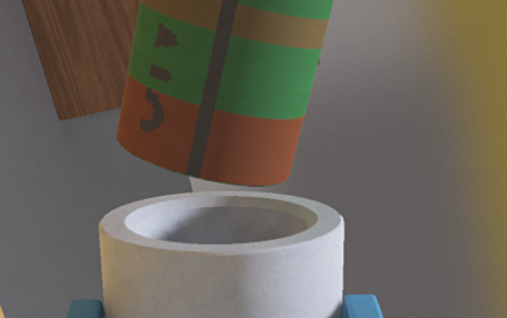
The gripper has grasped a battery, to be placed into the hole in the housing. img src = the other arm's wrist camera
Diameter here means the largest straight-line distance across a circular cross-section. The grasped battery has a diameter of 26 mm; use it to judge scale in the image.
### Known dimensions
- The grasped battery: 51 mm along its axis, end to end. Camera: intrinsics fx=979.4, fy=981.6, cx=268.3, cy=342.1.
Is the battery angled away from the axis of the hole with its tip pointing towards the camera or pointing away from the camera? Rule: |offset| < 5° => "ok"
ok
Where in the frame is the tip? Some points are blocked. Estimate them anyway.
[203, 157]
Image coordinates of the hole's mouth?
[221, 218]
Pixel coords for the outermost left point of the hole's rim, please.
[134, 219]
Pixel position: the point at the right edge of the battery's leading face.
[287, 175]
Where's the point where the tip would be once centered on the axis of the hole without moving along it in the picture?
[220, 155]
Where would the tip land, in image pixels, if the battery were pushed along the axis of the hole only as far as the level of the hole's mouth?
[205, 219]
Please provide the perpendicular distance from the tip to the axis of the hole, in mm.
2.6 mm
